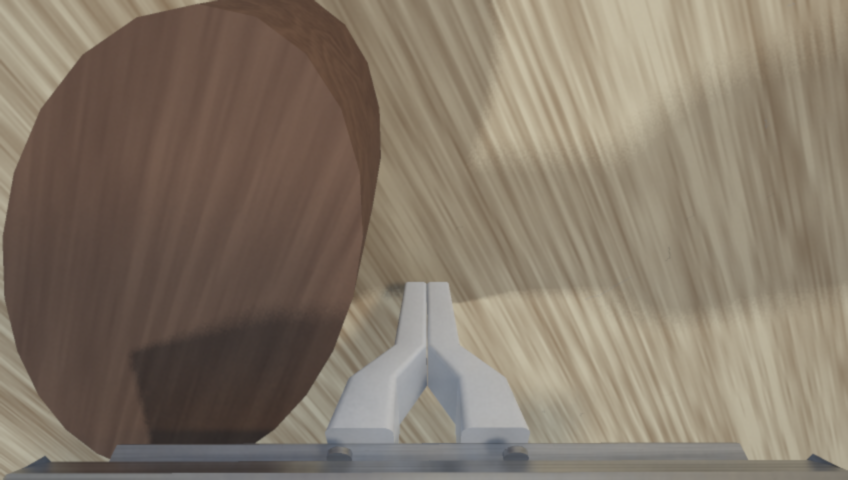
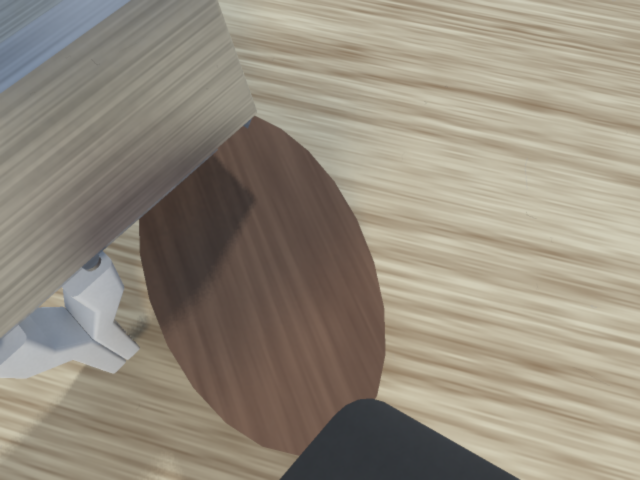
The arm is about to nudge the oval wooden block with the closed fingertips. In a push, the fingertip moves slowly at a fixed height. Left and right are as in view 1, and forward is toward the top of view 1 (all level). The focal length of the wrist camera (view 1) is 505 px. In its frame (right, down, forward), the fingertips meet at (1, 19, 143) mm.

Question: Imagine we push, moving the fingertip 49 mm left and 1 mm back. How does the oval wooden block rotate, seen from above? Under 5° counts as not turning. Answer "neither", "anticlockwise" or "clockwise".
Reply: clockwise

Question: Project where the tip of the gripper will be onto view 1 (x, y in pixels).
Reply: (255, 307)

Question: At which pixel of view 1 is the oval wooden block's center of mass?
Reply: (218, 244)

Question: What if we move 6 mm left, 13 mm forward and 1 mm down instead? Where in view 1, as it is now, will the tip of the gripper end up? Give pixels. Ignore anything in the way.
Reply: (403, 262)

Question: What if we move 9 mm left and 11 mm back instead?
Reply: (397, 337)
